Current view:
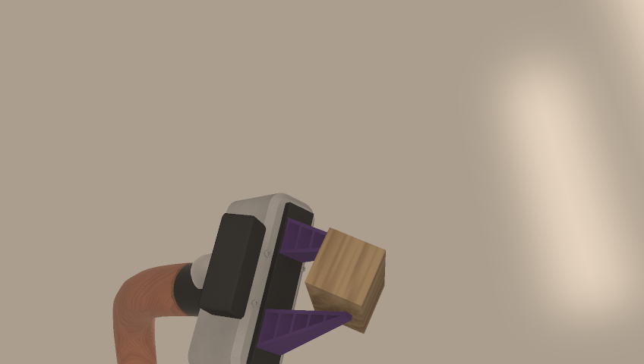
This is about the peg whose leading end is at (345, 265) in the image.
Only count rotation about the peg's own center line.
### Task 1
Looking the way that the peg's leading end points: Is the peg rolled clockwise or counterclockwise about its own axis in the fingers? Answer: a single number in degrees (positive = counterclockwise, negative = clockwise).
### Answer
12
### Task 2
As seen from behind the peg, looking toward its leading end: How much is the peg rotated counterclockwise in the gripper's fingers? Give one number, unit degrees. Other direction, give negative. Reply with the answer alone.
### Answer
12
